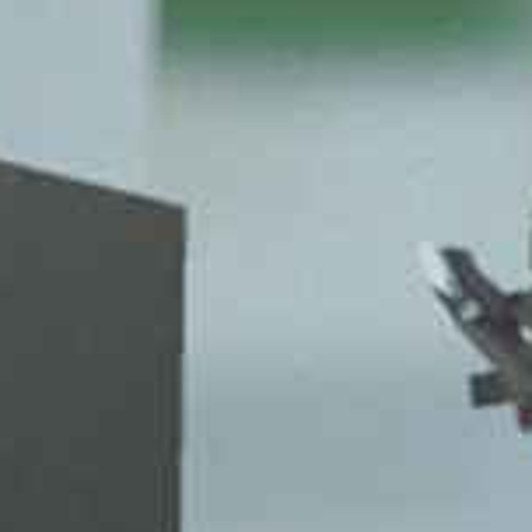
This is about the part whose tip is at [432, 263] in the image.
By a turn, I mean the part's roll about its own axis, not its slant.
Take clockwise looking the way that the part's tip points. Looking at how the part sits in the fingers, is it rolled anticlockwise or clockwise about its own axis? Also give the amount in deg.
17° clockwise
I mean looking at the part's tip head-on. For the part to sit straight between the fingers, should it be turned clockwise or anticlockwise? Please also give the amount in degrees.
17° clockwise
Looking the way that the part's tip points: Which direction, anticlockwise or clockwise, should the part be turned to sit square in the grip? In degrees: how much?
17° anticlockwise
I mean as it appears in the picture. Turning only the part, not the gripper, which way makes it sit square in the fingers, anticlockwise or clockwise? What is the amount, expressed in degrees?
17° clockwise
